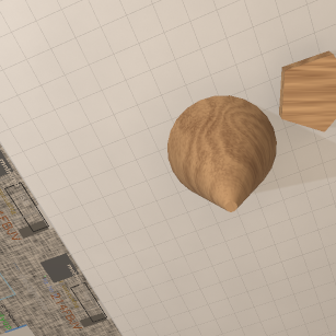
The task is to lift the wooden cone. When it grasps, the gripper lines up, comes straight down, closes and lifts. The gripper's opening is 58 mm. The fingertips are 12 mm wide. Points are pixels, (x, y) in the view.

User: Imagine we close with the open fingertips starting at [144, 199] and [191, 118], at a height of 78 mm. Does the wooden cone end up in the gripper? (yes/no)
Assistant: no
